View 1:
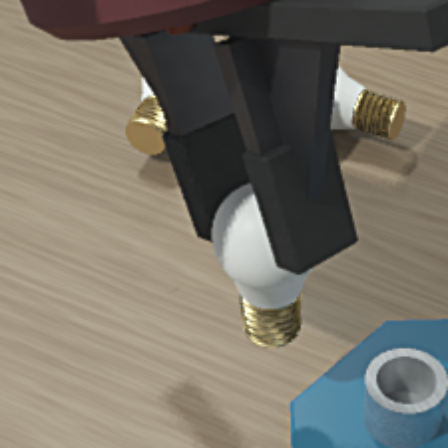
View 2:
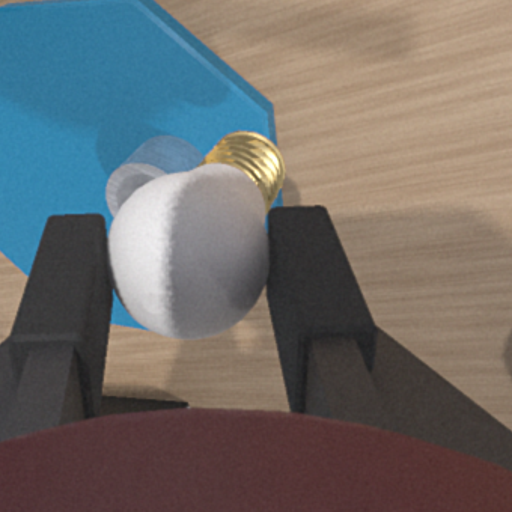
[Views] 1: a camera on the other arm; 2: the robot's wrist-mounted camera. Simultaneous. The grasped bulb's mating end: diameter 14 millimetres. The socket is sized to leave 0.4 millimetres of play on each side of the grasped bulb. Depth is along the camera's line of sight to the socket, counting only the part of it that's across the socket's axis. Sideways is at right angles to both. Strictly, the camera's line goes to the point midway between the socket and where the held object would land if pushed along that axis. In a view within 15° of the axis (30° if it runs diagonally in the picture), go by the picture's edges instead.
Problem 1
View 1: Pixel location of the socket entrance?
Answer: (406, 379)
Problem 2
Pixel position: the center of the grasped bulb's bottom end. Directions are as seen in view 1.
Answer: (272, 327)
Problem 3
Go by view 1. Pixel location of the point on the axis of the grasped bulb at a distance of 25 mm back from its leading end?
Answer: (268, 250)
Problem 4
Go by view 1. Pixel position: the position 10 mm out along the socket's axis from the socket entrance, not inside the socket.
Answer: (409, 353)
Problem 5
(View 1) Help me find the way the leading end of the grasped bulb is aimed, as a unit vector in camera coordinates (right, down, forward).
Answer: [-0.08, 0.61, 0.79]
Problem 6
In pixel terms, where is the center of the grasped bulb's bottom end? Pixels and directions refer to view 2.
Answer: (249, 164)
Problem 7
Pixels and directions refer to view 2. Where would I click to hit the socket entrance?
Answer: (146, 203)
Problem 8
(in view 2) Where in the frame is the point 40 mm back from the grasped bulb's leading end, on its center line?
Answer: (153, 302)
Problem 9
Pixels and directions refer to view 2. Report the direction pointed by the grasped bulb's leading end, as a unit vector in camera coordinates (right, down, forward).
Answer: [0.42, -0.37, 0.83]
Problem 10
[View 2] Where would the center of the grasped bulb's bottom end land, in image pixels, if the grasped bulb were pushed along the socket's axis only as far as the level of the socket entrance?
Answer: (265, 140)
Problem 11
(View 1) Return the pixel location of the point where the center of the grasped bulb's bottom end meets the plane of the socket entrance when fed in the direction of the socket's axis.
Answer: (274, 356)
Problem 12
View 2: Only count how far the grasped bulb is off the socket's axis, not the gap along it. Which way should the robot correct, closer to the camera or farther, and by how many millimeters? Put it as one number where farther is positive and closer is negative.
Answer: +31.0 mm
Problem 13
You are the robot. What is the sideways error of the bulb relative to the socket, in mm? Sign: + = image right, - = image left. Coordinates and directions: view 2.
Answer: +11.3 mm
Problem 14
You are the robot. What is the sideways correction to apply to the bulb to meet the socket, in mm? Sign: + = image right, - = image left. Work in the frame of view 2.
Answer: -11.3 mm
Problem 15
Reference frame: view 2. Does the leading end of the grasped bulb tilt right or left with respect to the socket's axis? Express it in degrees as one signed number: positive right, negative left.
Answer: 1
